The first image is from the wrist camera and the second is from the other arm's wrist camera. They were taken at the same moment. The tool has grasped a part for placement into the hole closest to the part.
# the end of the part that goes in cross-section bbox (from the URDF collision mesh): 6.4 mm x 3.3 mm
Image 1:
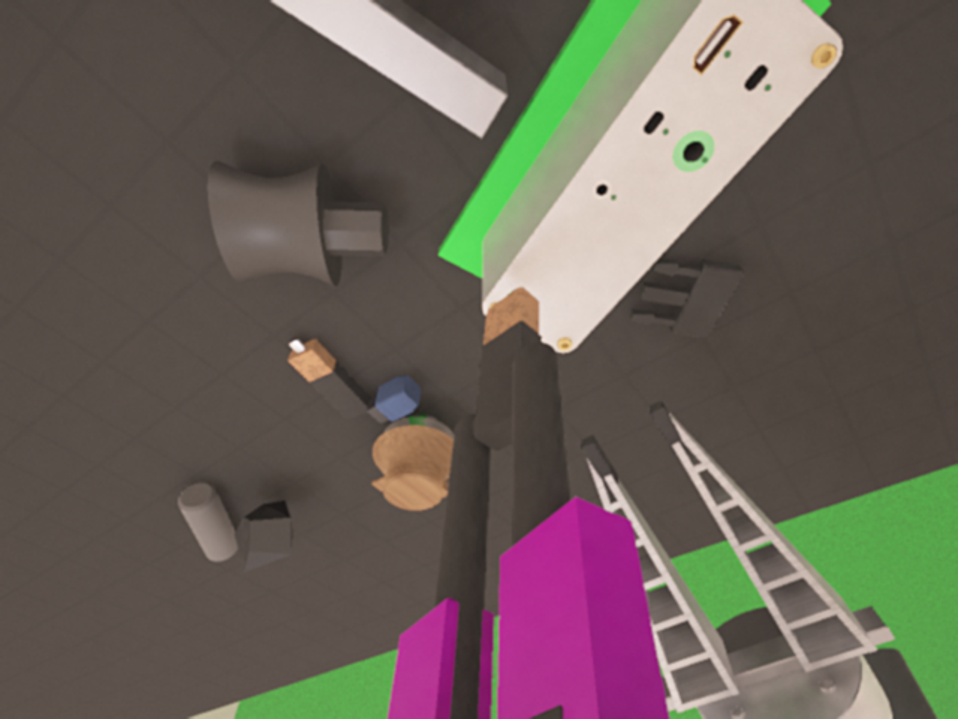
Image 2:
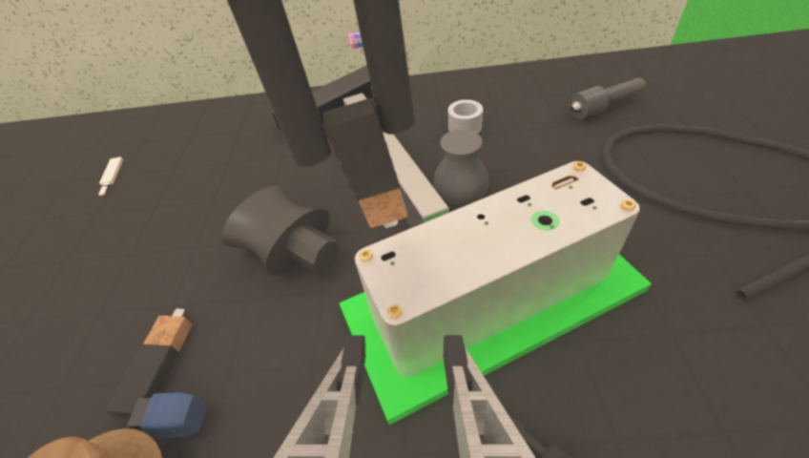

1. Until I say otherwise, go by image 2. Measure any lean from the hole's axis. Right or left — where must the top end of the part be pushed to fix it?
It must be pushed to the right.
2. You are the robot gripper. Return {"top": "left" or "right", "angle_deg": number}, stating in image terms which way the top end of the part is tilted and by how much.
{"top": "left", "angle_deg": 7}
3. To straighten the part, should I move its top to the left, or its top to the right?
Top to the right
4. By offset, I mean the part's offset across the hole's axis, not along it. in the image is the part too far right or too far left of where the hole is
too far right
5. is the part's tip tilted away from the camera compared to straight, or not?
yes
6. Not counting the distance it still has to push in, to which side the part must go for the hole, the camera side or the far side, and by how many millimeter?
To the camera side, 8.3 mm.
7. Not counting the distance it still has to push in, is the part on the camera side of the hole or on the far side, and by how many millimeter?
On the far side, 8.3 mm.
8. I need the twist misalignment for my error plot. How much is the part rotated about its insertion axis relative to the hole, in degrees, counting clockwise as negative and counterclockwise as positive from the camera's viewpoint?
-14°
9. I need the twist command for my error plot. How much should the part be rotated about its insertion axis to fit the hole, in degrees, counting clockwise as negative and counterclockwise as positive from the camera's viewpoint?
14°
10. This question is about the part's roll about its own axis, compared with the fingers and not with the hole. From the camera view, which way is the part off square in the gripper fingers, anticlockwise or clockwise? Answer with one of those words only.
clockwise
